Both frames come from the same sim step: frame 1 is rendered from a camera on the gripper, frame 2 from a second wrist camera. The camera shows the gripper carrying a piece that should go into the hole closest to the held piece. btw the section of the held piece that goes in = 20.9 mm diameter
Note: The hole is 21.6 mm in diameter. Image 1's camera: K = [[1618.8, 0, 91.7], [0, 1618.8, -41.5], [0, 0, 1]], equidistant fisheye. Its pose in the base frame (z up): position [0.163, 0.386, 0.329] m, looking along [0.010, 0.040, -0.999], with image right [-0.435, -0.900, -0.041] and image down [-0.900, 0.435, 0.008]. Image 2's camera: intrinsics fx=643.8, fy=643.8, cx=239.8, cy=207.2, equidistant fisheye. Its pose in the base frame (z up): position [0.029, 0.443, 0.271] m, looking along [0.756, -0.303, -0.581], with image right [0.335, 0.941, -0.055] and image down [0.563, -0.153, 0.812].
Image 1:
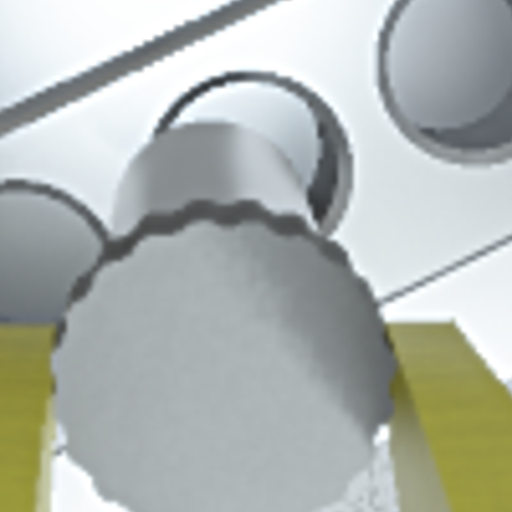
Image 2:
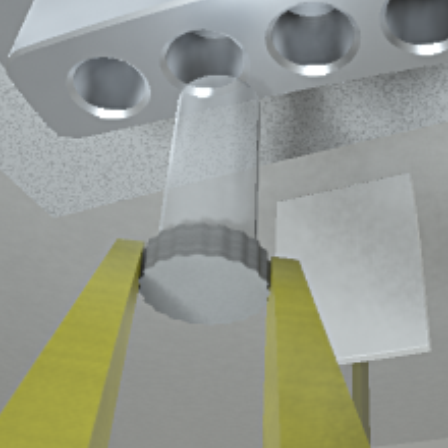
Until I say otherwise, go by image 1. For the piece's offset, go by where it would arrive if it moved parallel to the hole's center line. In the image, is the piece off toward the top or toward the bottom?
Bottom

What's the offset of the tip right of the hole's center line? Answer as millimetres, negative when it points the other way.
-5.2

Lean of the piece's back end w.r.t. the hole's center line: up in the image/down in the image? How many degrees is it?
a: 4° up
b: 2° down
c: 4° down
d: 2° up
c

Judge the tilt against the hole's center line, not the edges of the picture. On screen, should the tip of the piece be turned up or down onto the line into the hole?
down
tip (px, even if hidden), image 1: (209, 212)
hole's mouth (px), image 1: (249, 174)
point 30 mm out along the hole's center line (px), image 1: (265, 216)
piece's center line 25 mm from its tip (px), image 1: (214, 276)
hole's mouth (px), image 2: (204, 64)
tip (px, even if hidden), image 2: (219, 104)
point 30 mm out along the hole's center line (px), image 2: (193, 147)
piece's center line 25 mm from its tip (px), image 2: (213, 177)
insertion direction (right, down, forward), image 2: [0.05, -0.81, 0.58]
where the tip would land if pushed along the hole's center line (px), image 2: (224, 61)
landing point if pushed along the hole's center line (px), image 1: (205, 190)

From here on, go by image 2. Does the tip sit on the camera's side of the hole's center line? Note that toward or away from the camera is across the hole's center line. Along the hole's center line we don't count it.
yes

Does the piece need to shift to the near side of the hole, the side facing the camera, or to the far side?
far

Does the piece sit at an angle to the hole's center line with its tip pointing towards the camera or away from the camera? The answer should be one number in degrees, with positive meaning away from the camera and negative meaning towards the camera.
4
